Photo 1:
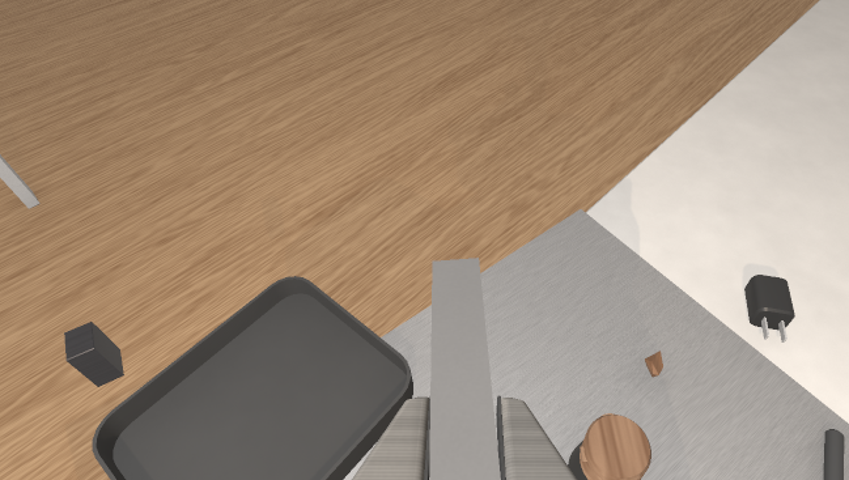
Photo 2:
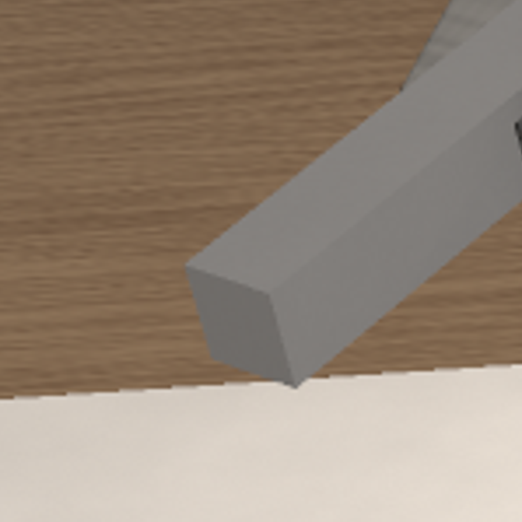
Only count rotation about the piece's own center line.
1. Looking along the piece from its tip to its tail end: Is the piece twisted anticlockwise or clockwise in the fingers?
Clockwise

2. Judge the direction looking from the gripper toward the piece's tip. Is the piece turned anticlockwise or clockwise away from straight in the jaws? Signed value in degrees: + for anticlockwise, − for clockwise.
4
